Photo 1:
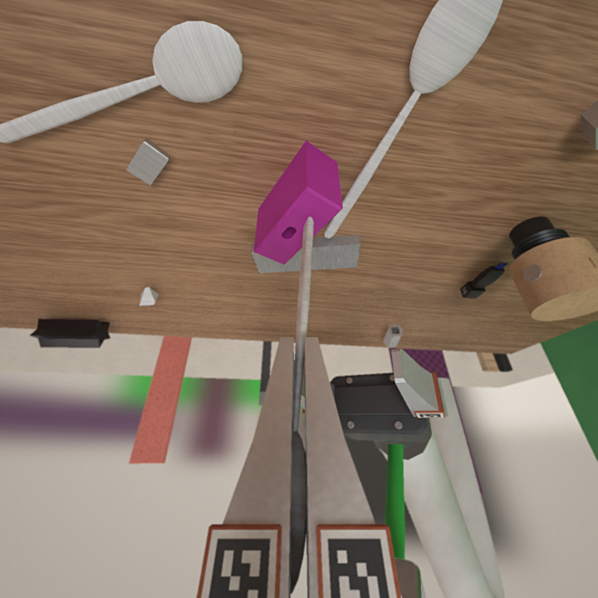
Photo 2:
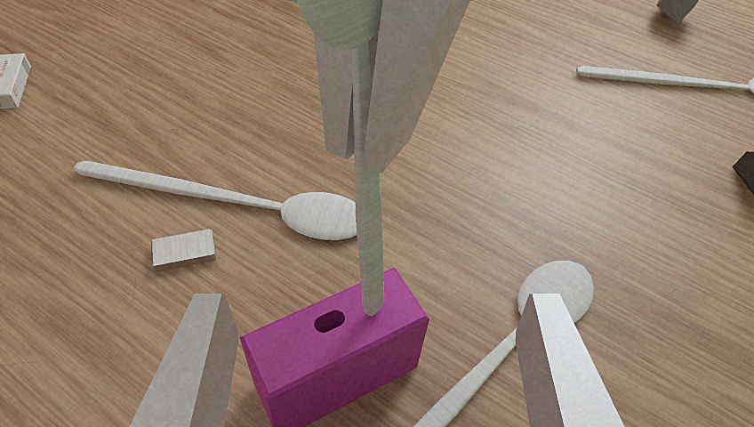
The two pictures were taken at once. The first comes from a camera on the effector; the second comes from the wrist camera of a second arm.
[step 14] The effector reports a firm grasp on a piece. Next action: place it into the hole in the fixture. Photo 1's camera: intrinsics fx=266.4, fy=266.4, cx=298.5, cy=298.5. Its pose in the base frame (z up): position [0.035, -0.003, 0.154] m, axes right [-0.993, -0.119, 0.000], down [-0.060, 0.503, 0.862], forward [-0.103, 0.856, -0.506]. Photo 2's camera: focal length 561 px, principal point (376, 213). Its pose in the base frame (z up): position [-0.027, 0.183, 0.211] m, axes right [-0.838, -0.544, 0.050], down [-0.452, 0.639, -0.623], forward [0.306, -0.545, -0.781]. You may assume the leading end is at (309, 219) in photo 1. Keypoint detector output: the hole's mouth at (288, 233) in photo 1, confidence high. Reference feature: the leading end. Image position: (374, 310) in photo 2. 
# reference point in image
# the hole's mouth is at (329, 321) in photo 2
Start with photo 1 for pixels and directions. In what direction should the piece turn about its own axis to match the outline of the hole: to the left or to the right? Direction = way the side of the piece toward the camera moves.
Right
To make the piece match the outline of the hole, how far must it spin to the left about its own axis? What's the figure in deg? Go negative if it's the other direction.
-14
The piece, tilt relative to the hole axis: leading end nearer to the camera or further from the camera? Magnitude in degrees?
1° nearer
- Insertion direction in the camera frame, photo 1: [0.00, -0.86, 0.51]
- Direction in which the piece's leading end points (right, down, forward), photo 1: [0.07, -0.87, 0.48]
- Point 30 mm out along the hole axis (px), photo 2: (327, 272)
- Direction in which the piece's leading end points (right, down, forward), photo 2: [0.02, 0.63, 0.78]
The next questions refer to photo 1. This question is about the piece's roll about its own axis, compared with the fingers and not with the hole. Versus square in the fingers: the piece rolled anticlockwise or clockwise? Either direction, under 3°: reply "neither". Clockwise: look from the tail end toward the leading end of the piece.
Clockwise
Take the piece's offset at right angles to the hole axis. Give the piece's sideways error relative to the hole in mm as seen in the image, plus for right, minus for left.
+11.4 mm
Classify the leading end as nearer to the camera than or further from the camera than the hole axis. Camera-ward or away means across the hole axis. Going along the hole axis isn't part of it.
Nearer
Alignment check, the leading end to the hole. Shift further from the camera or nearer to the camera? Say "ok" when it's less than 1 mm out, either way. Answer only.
Further
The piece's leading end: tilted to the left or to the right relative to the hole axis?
Right
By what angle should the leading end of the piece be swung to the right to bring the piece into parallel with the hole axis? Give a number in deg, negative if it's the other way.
-4
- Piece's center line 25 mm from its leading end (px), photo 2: (371, 269)
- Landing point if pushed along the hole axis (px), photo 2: (374, 310)
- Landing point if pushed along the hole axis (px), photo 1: (309, 219)
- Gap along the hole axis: 0.3 mm
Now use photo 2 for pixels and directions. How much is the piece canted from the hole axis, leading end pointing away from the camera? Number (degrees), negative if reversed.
0
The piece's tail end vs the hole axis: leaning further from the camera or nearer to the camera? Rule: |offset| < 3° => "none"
none
